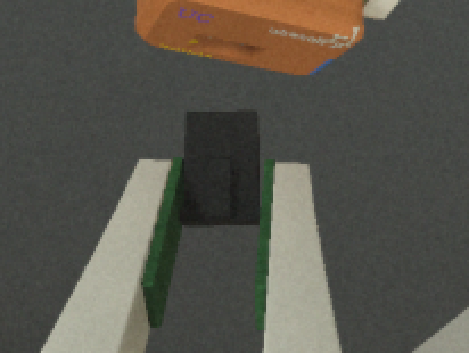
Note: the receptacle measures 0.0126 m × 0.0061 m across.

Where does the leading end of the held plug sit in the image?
(223, 115)
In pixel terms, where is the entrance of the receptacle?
(225, 47)
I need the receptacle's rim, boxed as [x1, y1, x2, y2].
[185, 33, 265, 60]
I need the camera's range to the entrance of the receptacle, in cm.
12.1 cm
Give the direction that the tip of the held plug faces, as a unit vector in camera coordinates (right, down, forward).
[-0.02, -0.98, 0.21]
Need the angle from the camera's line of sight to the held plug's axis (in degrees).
72°
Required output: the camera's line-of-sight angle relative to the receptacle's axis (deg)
66°
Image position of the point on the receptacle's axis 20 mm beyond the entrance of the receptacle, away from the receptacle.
(221, 158)
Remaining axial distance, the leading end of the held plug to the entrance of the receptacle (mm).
12.4 mm
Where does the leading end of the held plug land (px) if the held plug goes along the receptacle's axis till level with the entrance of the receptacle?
(225, 48)
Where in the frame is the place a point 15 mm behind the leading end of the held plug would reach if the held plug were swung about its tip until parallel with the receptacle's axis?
(219, 201)
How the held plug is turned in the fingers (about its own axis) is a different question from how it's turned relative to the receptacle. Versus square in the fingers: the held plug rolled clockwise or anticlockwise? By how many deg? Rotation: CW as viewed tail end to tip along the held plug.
0°
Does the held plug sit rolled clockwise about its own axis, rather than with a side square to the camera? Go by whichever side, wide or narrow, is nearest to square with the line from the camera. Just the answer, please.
no
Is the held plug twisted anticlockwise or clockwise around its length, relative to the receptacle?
anticlockwise
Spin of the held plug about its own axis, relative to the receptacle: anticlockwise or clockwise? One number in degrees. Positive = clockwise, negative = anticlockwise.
-26
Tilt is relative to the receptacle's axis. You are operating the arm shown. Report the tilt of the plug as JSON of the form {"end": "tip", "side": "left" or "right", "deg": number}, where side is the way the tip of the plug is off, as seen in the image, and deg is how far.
{"end": "tip", "side": "left", "deg": 2}
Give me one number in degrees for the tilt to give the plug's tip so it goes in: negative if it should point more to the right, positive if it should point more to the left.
-2°
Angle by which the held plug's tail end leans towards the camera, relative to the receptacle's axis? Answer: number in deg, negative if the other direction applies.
0
